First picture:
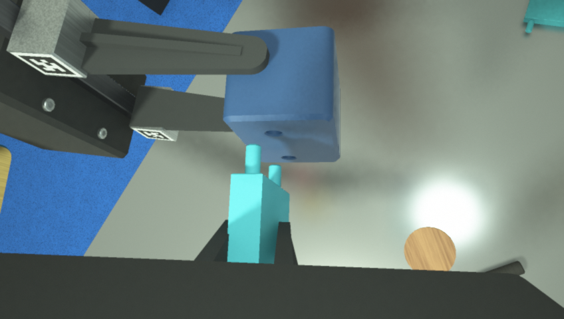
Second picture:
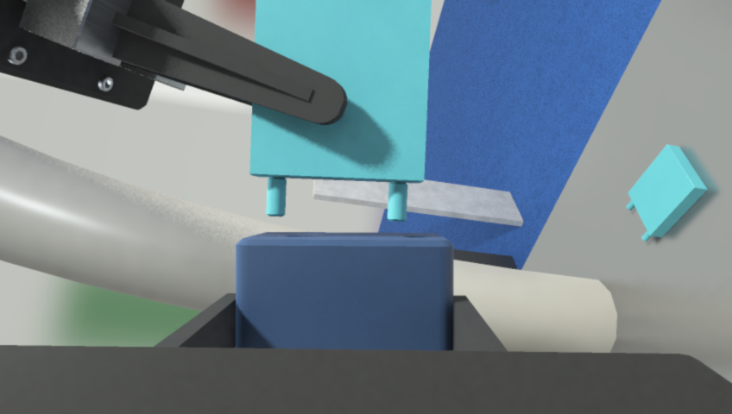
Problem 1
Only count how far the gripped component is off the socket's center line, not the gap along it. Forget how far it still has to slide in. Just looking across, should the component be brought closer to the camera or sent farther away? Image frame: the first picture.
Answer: farther away
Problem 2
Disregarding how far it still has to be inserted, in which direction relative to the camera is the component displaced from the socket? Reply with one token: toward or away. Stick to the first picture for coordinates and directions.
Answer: toward
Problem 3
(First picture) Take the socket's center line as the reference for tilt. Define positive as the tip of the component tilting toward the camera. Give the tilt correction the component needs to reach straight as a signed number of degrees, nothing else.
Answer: -2
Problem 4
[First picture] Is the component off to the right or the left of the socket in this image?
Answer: The left
